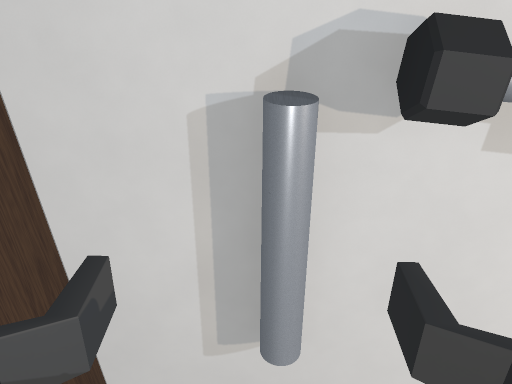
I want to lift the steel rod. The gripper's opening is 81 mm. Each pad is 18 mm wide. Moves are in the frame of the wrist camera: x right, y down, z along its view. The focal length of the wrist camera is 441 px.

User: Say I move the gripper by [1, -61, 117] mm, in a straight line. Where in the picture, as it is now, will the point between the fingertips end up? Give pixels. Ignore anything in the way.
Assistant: [255, 129]

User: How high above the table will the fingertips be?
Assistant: 35 mm

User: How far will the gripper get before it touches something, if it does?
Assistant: All the way
